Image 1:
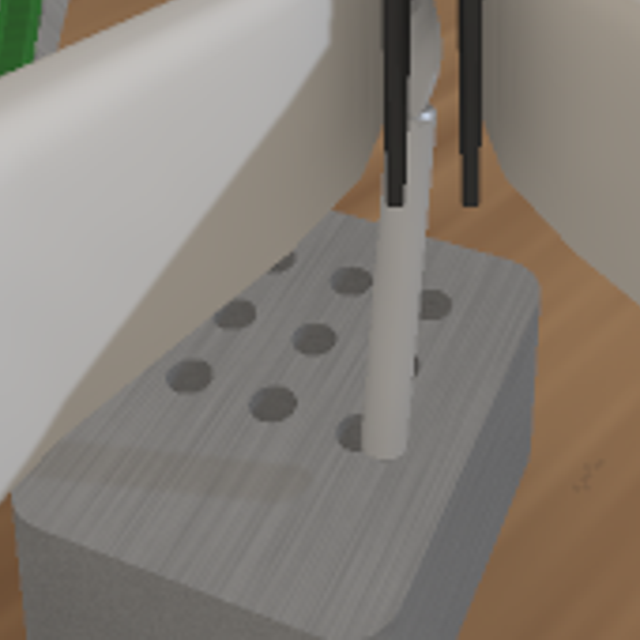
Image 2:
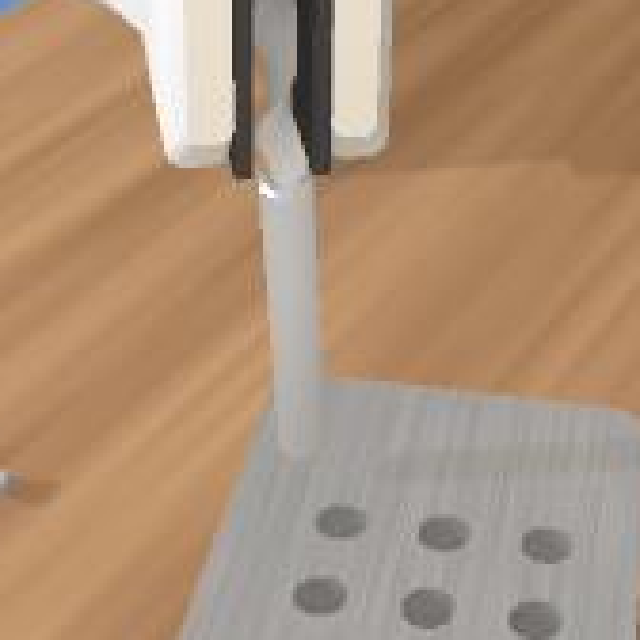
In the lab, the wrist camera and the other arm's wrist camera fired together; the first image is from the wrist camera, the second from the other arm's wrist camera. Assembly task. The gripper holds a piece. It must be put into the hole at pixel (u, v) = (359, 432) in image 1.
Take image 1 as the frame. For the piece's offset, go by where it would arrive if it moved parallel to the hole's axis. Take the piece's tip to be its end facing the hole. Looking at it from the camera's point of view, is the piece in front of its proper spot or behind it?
front

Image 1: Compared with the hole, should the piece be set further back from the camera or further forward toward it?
Further back

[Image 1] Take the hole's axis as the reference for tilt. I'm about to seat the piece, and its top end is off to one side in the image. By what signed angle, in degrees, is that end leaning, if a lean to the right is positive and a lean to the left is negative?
4°

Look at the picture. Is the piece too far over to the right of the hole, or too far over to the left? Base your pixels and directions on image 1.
right

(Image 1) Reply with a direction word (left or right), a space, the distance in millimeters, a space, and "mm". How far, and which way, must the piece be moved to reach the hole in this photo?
left 2 mm

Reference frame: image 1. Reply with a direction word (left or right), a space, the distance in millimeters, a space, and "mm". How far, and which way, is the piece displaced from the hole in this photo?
right 2 mm

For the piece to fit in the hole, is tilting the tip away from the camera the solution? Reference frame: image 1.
Yes

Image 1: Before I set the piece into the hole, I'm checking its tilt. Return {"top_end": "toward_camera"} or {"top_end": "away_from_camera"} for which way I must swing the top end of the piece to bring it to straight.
{"top_end": "toward_camera"}

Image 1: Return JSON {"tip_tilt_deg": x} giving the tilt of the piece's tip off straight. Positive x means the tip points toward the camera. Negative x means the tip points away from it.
{"tip_tilt_deg": 11}
